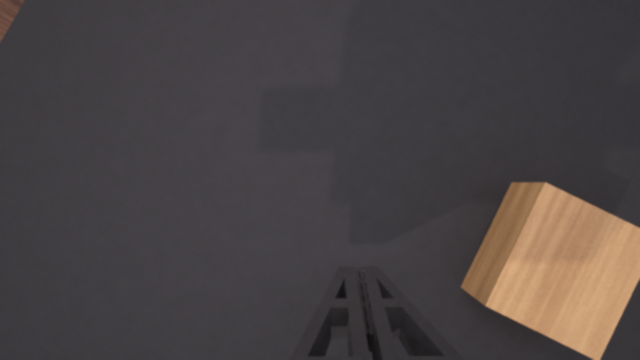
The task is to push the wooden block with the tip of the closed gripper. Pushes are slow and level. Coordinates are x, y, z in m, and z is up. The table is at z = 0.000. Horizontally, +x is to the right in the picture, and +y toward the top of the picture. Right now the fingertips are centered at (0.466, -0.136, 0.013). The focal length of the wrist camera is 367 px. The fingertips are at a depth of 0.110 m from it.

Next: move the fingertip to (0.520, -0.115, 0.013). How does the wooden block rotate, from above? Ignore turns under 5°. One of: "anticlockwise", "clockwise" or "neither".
clockwise
